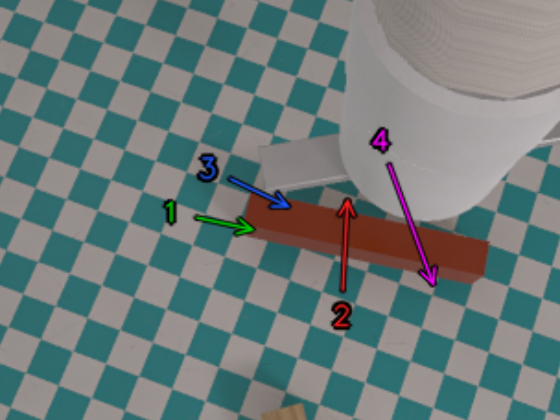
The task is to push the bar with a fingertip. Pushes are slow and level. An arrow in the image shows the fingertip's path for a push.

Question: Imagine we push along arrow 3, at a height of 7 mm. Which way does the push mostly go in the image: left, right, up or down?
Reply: right

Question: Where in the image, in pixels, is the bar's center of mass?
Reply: (363, 239)

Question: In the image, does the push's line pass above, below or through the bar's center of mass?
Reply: Through it

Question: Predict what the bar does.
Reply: It slides along with almost no turn.
